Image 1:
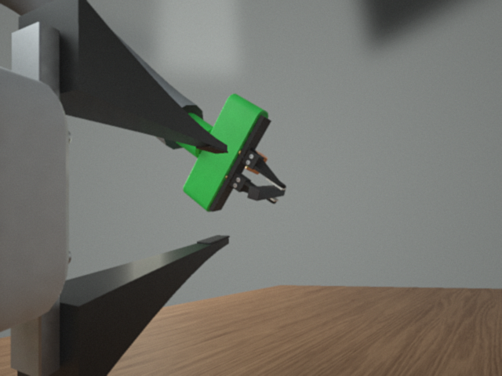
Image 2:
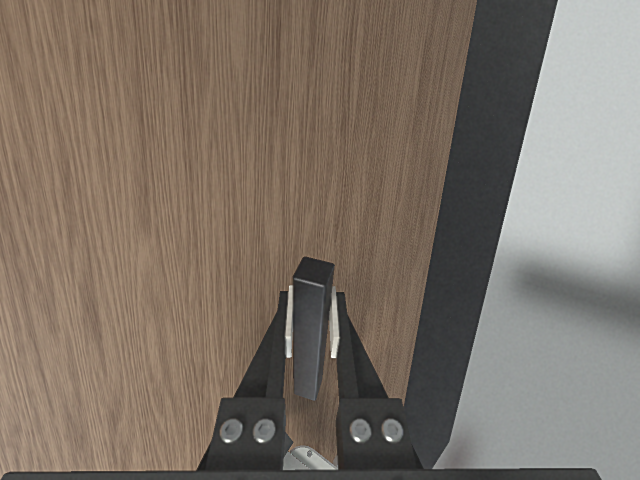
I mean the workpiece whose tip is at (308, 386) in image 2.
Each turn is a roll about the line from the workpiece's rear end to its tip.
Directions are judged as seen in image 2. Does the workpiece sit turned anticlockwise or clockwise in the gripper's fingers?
Clockwise
